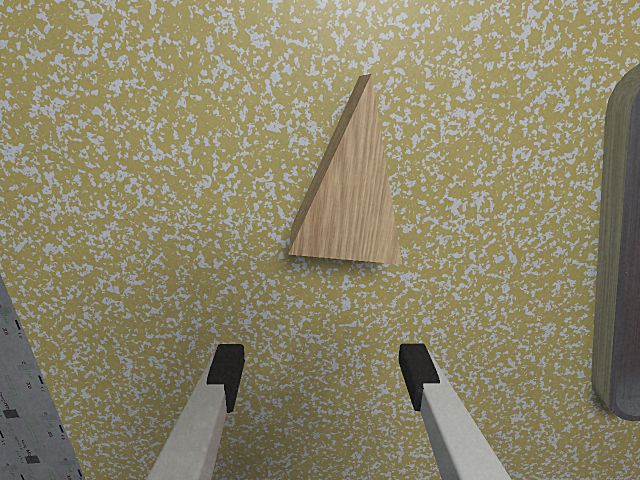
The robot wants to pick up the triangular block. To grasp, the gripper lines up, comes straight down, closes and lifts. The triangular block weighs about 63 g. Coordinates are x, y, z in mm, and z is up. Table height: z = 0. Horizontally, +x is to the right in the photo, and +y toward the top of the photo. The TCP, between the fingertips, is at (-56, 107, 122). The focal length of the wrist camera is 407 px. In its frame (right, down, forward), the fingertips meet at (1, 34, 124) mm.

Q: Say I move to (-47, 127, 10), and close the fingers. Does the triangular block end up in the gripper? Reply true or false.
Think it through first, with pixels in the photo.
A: Open fingertips: (289, 195) and (375, 195)
Their height above the table: 10 mm
Way in: a finger hits the triangular block at (392, 207).
Answer: false
